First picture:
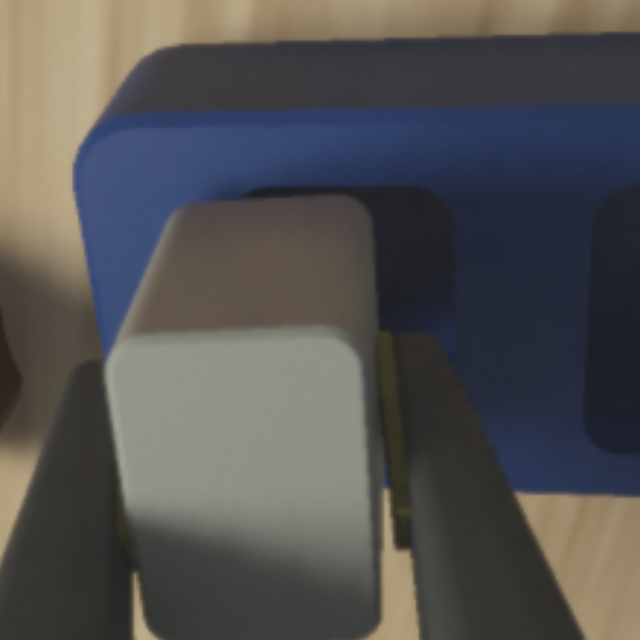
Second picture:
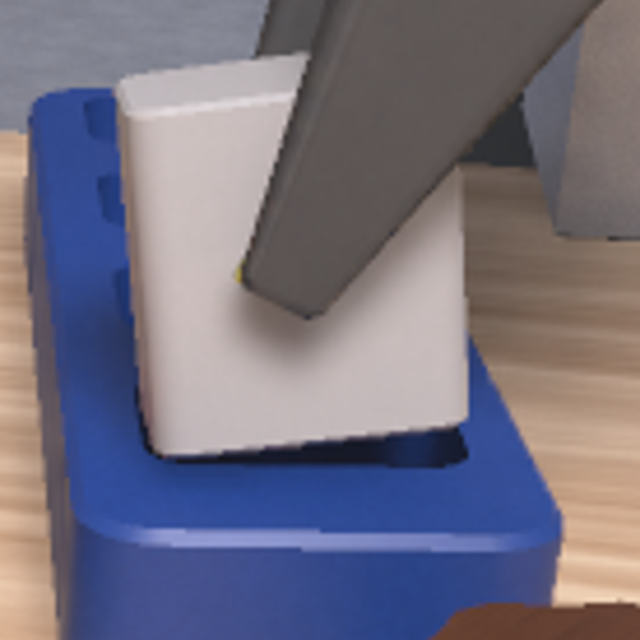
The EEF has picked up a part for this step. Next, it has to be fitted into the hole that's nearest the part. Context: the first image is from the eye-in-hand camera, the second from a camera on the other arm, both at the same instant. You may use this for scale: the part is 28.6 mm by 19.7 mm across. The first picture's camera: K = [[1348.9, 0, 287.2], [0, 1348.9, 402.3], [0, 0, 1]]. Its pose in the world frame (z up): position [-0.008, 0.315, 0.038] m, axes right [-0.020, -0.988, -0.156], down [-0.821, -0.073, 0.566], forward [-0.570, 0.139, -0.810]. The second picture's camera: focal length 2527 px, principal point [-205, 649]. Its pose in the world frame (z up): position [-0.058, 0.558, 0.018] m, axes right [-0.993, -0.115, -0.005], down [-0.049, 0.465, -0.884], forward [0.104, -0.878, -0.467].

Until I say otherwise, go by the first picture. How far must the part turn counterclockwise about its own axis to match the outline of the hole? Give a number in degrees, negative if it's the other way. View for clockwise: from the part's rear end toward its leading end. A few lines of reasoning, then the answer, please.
Across its leading end, its midline runs from [185, 339] to [372, 331]
Matched to the hole, that would run from [184, 339] to [372, 332]
So it's rolled about 1° counterclockwise
Answer: -1

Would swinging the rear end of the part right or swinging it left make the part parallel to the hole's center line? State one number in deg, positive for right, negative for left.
-3

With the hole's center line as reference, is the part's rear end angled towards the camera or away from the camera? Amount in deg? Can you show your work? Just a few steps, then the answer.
If it were straight, the part would be seen about 33° from end-on
It's seen about 24° from end-on
Its rear end leans 33 - 24 = 9° towards the camera, so its leading end points away from the camera
Answer: Towards, 9°

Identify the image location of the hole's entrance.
[347, 325]

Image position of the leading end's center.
[278, 335]

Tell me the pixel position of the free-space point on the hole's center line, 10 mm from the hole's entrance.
[334, 380]

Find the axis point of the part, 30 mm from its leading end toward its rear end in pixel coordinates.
[251, 490]

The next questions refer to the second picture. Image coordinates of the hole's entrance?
[296, 420]

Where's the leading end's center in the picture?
[300, 415]

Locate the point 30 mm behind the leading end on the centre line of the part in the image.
[280, 94]

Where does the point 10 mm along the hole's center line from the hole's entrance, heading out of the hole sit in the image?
[305, 322]

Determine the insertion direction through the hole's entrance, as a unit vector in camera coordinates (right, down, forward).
[0.01, 0.88, 0.47]

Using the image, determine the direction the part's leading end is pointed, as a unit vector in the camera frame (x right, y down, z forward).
[0.13, 0.92, 0.36]

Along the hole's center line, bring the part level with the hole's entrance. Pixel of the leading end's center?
[297, 447]

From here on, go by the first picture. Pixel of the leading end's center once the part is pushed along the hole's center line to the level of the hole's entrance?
[283, 318]
